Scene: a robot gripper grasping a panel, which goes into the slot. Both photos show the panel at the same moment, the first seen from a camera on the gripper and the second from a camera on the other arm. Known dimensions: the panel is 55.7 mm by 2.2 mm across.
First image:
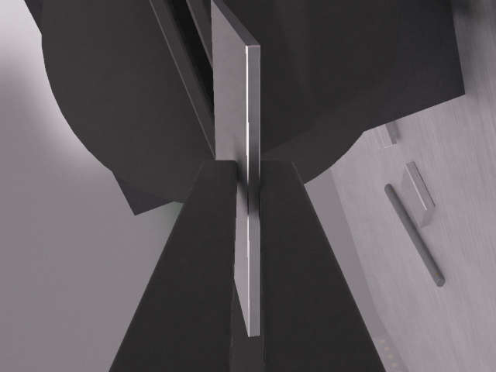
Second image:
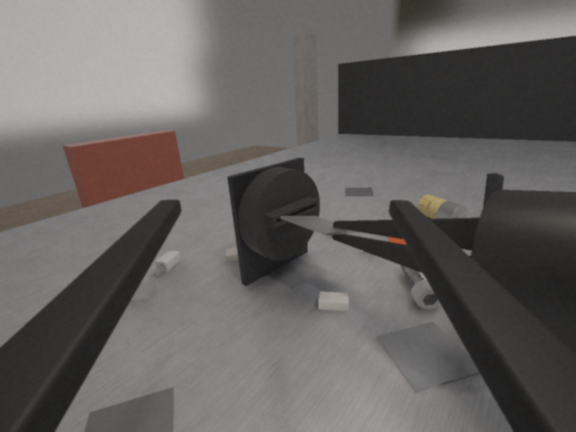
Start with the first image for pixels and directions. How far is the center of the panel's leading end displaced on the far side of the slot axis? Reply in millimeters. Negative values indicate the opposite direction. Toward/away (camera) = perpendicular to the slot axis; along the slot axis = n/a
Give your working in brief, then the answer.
The first image: leading end at (218, 111), slot at (206, 79)
The second image: leading end at (299, 217), slot at (297, 213)
Let g be the gap along the axis, d the offset away from the first image's camera, and s the offset to the right in the first image
s ≈ 0.9 mm
In the first image it looks 8.5 mm out along the axis: 0.3 g + 0.95 d - 0.01 s = 8.5
In the second image it looks 3.1 mm out along the axis: 0.75 g - 0.61 d + 0.25 s = 3.1
Solving: g = 8.8 mm, d = 6.2 mm
=> 6.2

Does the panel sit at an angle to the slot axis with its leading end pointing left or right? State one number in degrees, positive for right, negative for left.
-2

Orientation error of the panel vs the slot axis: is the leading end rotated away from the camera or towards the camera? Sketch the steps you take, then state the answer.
Leading end at (218, 111)
50 mm back along its center line: (249, 197)
If it were straight, that would be at (243, 207)
The difference has a component of 8.3 px towards the camera
At about 4.83 px/mm, that's 8.3 / 4.83 = 1.7 mm
Its back end leans asin(1.7 / 50) = 2° that way, so its leading end points away from the camera
=> away

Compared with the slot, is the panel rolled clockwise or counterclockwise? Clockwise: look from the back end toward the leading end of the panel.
clockwise

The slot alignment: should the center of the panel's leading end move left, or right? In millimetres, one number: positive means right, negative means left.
-0.9

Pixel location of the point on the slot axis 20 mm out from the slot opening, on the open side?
(212, 105)

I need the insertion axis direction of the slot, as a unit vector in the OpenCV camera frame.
[-0.13, -0.46, 0.88]

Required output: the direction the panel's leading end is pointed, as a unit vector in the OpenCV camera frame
[-0.16, -0.42, 0.90]

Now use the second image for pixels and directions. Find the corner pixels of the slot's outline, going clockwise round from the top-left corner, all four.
(276, 219), (316, 203), (316, 207), (276, 224)

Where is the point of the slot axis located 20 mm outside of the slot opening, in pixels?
(311, 217)

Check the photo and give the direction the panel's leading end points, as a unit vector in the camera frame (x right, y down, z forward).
[-0.71, -0.25, 0.66]

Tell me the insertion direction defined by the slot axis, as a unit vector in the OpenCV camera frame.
[-0.69, -0.23, 0.69]

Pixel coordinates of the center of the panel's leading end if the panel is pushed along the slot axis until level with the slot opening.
(293, 215)

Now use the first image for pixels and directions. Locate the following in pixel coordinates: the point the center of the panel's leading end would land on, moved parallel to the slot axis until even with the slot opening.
(215, 100)
